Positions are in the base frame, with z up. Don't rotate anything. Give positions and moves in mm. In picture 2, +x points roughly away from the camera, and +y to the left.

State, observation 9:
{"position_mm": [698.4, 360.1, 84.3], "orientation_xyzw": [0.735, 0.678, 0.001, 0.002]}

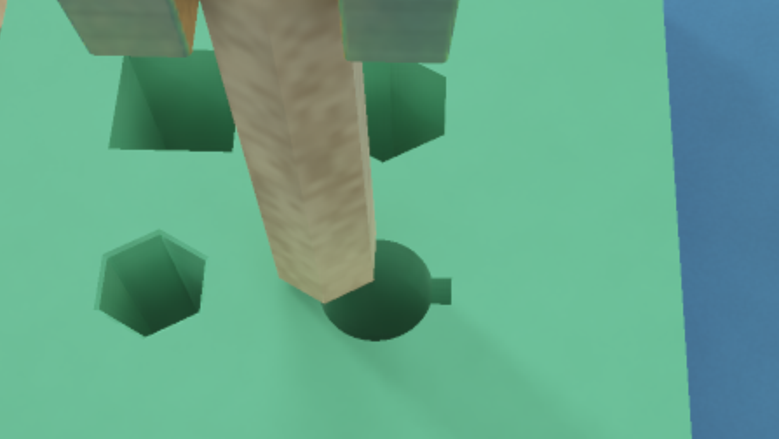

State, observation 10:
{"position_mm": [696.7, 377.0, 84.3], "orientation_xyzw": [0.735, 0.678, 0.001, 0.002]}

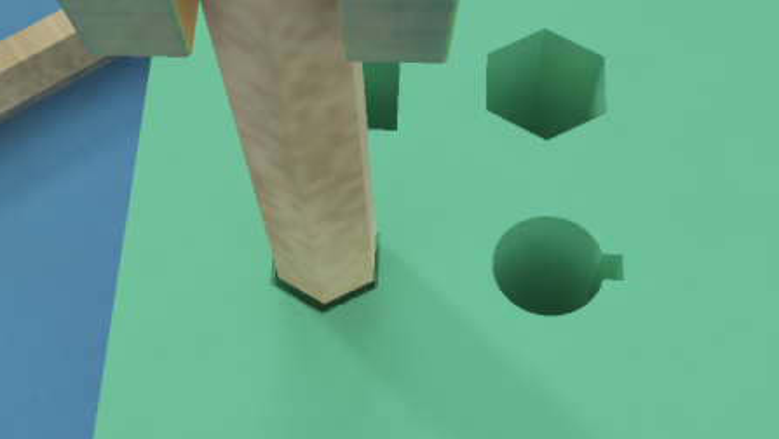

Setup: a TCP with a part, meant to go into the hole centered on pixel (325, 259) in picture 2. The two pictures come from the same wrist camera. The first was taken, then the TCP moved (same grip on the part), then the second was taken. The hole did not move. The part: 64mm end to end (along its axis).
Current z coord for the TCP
84.3

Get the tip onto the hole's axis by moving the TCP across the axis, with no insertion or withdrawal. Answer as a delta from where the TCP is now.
[0.0, 0.3, 0.0]

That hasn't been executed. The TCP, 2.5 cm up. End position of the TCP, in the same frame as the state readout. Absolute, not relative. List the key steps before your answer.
Now at [696.7, 377.0, 84.3]
Move by [0.0, 0.0, 25.0]
x: 696.7 + 0.0 = 696.7
y: 377.0 + 0.0 = 377.0
z: 84.3 + 25.0 = 109.3
Answer: [696.7, 377.0, 109.3]

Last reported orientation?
[0.735, 0.678, 0.001, 0.002]

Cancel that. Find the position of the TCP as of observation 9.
[698.4, 360.1, 84.3]
